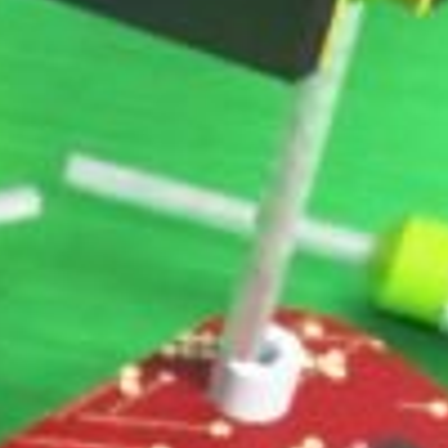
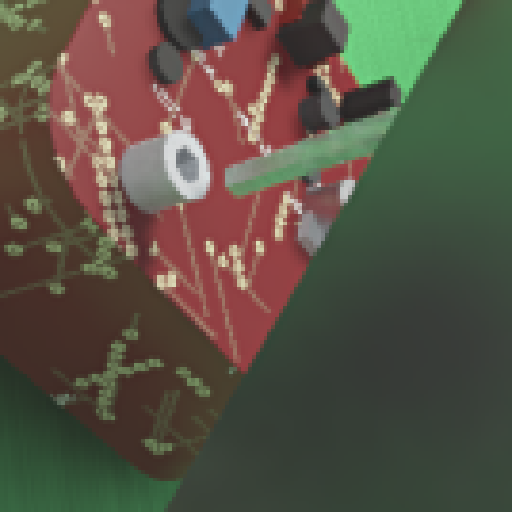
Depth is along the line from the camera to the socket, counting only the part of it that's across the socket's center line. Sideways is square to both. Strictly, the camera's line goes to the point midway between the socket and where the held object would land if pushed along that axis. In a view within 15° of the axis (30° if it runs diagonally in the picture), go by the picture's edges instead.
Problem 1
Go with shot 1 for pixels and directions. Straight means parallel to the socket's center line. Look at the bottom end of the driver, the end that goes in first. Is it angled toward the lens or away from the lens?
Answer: toward
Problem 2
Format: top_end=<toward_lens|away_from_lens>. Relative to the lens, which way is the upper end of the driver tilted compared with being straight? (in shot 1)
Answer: top_end=away_from_lens
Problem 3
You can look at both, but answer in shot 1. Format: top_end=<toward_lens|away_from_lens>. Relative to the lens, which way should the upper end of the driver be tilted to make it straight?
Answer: top_end=toward_lens
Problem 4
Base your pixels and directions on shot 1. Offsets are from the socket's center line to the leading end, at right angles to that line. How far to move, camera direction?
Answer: 4.1 mm away from the camera.
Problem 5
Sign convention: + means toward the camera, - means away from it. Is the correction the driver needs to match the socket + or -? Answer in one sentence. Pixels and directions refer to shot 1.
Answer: The correction is -.
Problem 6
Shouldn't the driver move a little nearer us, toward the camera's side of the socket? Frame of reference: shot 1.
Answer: No
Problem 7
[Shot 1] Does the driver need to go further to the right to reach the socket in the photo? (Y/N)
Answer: Y
